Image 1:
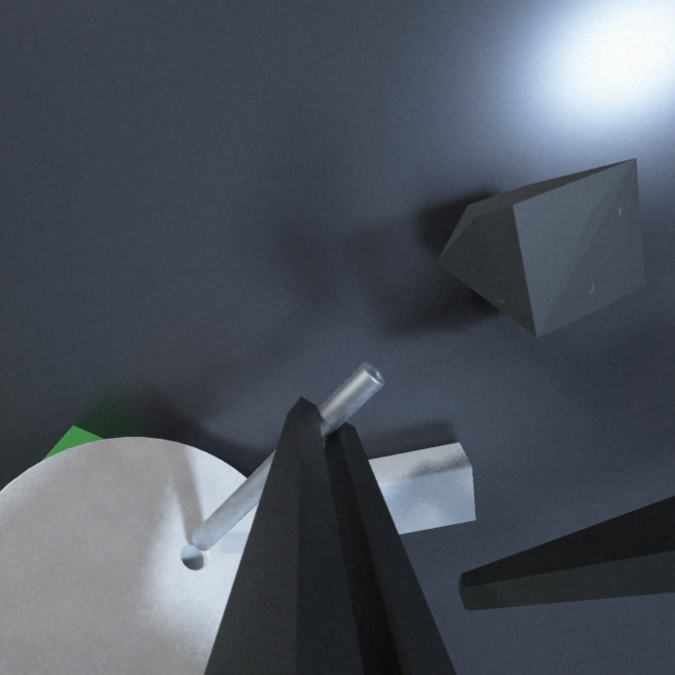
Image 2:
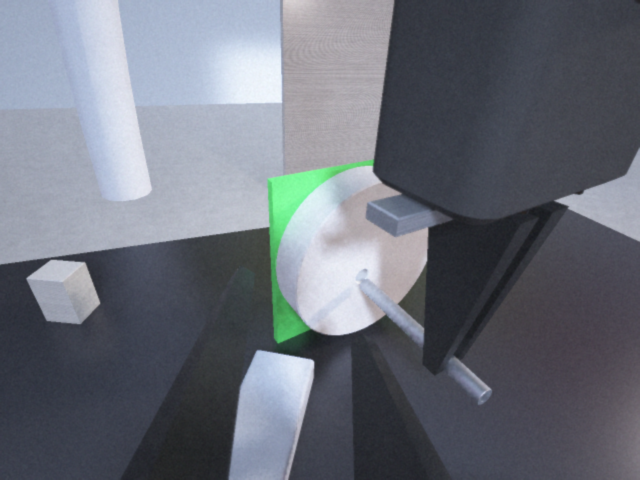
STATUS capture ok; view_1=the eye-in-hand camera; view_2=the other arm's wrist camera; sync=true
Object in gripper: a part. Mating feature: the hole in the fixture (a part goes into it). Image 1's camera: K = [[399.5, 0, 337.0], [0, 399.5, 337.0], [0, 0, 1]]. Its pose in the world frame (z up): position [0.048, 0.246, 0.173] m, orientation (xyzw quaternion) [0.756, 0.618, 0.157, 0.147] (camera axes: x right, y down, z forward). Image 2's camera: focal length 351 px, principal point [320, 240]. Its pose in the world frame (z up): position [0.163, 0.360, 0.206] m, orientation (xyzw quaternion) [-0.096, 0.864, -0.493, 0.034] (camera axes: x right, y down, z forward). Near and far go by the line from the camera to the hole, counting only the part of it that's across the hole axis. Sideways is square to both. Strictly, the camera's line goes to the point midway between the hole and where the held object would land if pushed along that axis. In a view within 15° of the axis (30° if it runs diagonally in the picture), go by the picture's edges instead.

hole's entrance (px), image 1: [195, 554]
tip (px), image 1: [203, 539]
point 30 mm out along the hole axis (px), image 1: [236, 502]
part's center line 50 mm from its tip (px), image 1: [286, 458]
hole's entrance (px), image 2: [362, 276]
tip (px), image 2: [365, 284]
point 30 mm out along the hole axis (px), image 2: [394, 303]
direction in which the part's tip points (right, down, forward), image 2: [-0.46, -0.43, 0.78]
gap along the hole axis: 3.6 mm
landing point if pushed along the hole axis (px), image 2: [361, 281]
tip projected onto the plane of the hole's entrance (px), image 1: [198, 545]

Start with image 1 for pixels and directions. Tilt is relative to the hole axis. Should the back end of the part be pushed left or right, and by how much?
Left, 6°

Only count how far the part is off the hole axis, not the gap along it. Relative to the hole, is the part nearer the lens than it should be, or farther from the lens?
Farther

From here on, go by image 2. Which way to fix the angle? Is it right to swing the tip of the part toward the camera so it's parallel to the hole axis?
yes

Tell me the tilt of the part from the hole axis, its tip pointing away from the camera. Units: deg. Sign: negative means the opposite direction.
5
